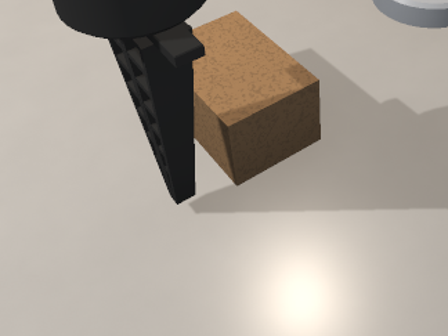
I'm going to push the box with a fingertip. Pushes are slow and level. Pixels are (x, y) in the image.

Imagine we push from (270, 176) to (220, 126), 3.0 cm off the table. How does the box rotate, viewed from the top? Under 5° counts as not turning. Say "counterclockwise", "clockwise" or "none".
clockwise
